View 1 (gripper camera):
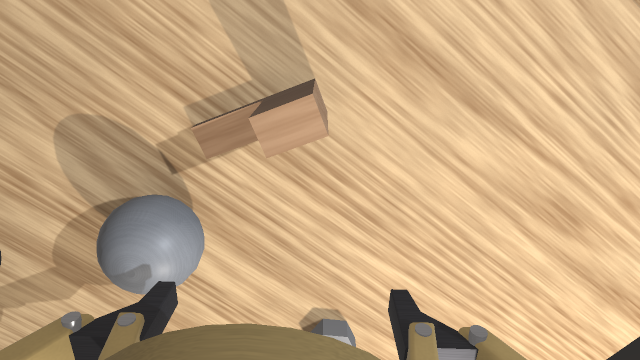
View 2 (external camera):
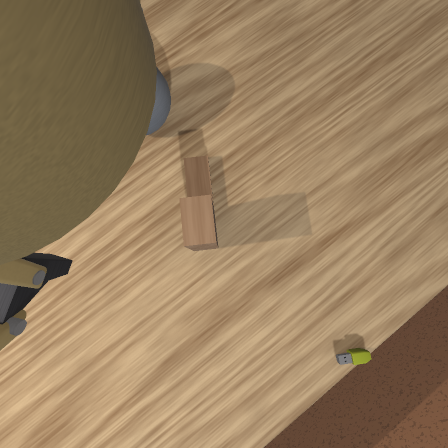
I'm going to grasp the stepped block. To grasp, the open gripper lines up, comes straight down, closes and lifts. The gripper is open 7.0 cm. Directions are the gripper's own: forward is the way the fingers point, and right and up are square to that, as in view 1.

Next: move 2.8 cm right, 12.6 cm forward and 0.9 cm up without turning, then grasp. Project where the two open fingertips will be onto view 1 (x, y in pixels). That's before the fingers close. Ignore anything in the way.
[291, 152] and [401, 156]

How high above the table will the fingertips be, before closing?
5.1 cm

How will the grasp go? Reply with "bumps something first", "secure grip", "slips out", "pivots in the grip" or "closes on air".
bumps something first

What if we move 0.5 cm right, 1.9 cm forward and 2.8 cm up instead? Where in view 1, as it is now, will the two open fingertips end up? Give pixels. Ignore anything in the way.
[202, 191] and [403, 198]

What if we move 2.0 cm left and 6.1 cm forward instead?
[181, 208] and [327, 214]

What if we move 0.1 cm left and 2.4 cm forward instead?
[196, 252] and [376, 258]

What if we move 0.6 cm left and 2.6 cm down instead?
[168, 353] and [364, 359]

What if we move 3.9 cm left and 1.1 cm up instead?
[49, 260] and [270, 268]

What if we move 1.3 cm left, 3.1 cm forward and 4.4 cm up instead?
[157, 137] and [351, 144]

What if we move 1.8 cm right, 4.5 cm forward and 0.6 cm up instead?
[255, 215] and [416, 221]
